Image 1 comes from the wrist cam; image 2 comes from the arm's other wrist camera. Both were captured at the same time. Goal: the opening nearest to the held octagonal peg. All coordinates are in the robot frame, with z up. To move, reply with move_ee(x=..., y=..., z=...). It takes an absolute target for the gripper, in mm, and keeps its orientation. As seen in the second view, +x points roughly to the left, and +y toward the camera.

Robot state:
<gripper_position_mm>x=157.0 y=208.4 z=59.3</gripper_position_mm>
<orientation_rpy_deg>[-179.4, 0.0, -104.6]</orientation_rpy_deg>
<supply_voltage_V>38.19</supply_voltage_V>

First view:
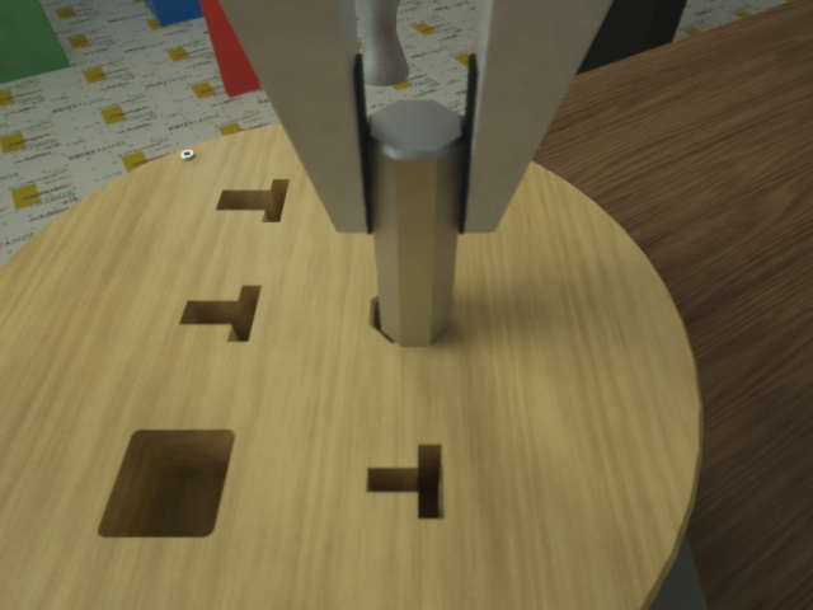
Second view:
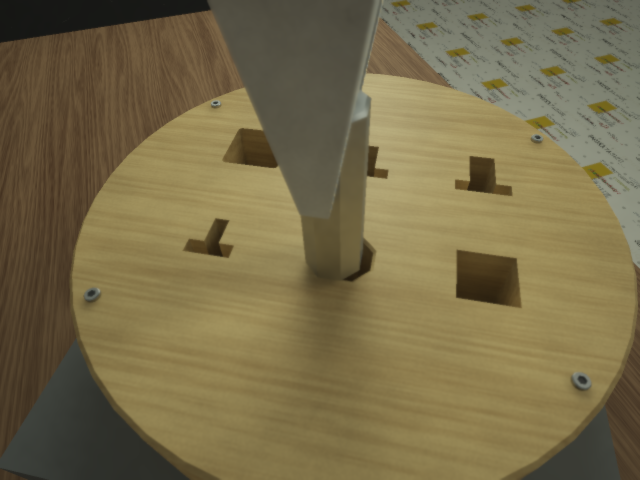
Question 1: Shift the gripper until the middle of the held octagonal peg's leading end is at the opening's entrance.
move_ee(x=153.2, y=207.0, z=59.0)
